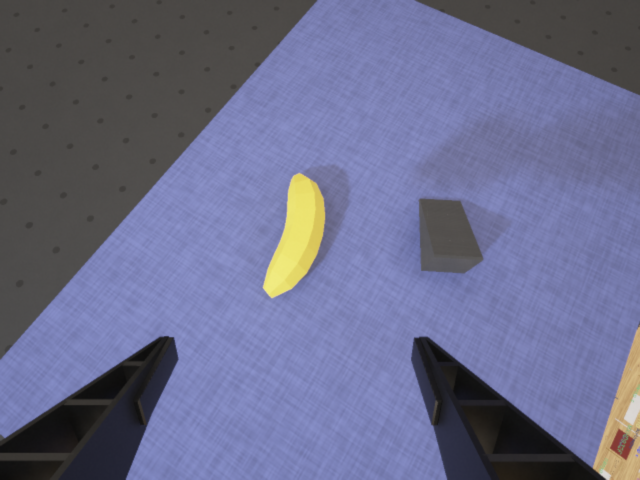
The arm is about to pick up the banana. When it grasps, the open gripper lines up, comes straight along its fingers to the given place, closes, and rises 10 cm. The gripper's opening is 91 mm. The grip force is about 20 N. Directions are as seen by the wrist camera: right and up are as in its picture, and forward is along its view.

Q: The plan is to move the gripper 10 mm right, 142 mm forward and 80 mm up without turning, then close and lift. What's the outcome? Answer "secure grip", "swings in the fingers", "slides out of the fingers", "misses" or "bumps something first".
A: secure grip

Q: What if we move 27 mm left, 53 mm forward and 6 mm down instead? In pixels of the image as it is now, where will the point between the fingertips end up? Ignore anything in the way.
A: (250, 330)

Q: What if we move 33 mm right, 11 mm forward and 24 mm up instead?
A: (376, 281)

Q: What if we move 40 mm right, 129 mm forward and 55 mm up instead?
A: (361, 222)
